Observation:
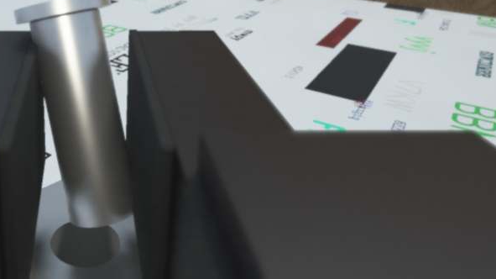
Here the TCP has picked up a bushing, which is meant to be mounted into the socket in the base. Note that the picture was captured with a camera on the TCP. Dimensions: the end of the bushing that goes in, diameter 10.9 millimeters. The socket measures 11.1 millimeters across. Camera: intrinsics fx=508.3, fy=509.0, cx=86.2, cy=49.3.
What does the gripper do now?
Swing the bushing's rear end 11.7 degrees to the right and 16.7 degrees toward the viewer, pivoting on its tip. Shift the bushing 2.9 mm to the left. Then push it straight in.
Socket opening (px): (85,241)
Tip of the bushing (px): (104,212)
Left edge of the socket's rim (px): (50,241)
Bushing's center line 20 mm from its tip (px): (78,85)
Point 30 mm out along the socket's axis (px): (84,65)
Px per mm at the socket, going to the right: 6.3
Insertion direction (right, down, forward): [0.00, 0.94, 0.33]
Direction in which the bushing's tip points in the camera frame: [0.20, 0.98, 0.04]
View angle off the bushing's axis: 69.8 degrees
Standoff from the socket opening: 6.0 mm
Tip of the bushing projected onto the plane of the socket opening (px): (103,244)
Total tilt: 20.3 degrees
